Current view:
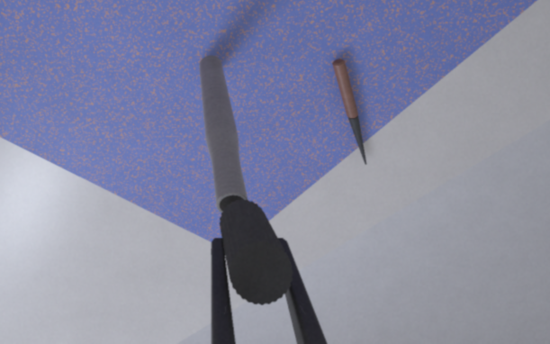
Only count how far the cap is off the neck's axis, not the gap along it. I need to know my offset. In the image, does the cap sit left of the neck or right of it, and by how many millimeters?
Right of it, 2.5 mm
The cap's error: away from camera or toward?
Away from the camera.
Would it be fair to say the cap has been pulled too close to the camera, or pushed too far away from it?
pushed
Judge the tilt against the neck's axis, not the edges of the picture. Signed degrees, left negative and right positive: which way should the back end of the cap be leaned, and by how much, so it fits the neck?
-4°
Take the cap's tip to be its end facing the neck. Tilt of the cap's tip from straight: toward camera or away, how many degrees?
Away, 28°
